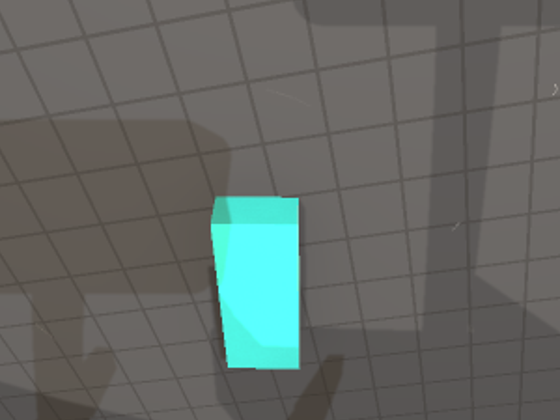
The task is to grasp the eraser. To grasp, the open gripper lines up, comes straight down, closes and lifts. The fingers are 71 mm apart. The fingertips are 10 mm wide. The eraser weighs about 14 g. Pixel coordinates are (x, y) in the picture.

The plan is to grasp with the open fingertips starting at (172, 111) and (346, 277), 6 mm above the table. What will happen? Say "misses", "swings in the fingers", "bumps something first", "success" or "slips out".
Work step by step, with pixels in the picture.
Way in: clear.
The fingers overlap it by 7 mm from their tips.
They meet a corner or a slope.
That's too steep for friction to hold.
Answer: slips out
